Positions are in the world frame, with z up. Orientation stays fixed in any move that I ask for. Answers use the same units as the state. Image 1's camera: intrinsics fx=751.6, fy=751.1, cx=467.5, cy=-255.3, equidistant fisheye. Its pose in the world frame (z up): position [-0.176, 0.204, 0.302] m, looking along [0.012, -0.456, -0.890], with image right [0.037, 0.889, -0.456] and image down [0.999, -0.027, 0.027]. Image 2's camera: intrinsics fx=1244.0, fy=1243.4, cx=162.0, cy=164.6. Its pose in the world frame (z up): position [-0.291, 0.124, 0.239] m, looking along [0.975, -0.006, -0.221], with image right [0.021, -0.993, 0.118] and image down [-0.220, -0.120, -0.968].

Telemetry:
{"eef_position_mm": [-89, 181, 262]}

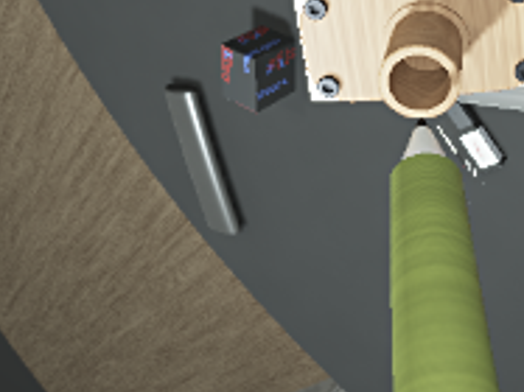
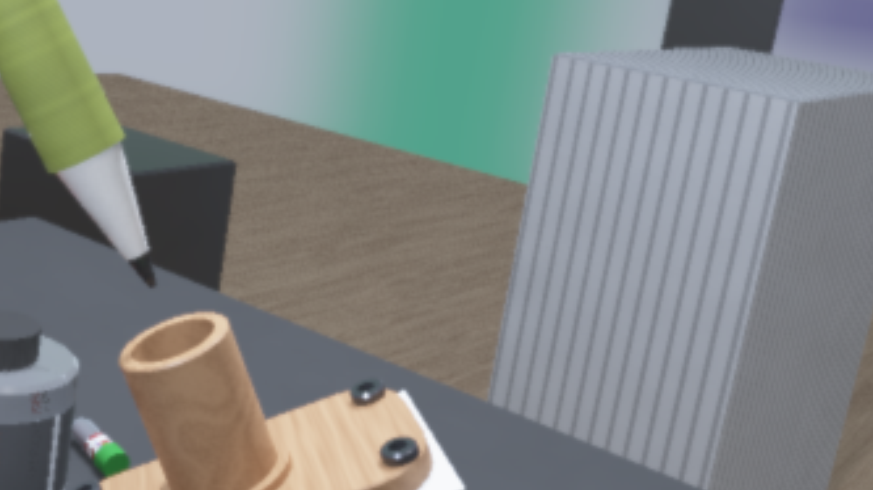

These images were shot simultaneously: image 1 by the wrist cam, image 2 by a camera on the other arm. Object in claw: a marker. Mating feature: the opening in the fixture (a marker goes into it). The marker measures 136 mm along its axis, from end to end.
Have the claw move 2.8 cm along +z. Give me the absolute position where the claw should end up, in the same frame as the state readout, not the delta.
[-89, 181, 290]

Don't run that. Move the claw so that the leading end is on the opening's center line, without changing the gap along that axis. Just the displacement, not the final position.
[-6, -1, 0]
